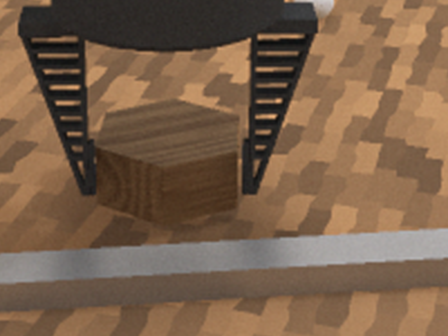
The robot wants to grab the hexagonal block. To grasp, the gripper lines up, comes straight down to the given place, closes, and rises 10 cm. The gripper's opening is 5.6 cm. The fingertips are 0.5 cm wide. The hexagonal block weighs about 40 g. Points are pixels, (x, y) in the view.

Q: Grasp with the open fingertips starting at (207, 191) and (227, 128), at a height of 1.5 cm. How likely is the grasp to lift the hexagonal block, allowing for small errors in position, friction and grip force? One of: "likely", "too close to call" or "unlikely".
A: too close to call
